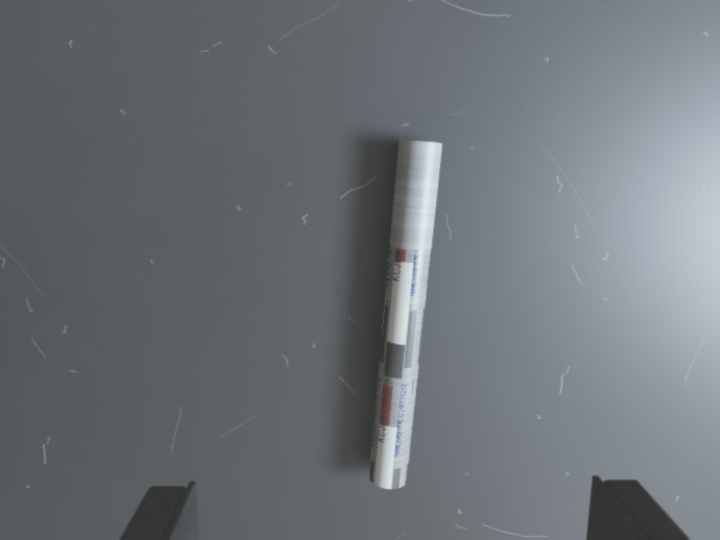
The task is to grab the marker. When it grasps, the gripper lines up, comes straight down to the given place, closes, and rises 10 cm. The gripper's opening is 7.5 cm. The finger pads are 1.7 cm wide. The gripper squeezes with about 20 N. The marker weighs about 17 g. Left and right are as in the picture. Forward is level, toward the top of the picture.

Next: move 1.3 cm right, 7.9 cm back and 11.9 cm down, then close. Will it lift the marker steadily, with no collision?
No
